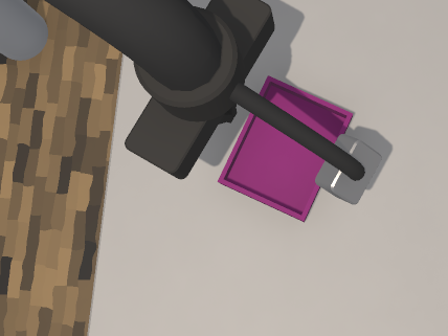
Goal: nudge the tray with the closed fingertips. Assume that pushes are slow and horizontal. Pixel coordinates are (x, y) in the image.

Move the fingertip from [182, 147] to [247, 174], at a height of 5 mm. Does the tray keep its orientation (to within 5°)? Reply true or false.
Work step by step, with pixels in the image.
In the image, it goes mostly right.
The center of mass is at [286, 149].
The push's line passes below the center of mass.
Pushing right, below the center of mass, turns it counterclockwise.
Answer: false
